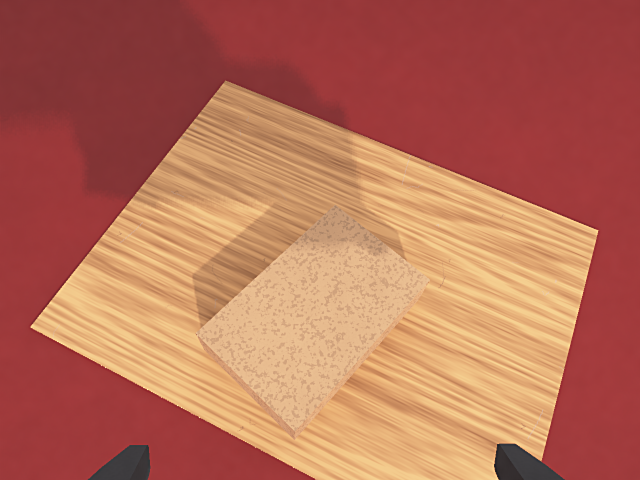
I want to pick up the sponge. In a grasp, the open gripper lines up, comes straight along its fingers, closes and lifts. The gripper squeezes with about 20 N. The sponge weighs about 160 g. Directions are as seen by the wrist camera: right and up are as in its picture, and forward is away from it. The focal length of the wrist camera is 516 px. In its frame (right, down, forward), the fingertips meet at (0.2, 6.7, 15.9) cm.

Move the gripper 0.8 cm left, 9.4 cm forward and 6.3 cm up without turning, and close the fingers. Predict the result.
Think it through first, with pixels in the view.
Open fingertips: (197, 245) and (415, 248)
Their height above the table: 4.9 cm
Way in: clear.
Between the pads: nothing. They close 2.4 cm short of it.
Answer: The fingers miss it, and close on air.

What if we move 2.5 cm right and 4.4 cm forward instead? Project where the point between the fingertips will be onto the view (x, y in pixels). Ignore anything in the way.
(388, 409)

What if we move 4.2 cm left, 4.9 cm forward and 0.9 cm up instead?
(221, 381)

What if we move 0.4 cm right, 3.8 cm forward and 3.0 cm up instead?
(333, 335)

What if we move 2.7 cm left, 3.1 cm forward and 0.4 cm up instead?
(251, 411)

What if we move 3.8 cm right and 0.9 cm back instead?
(455, 469)

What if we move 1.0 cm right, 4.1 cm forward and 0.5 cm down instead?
(348, 425)

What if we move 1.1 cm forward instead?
(324, 441)
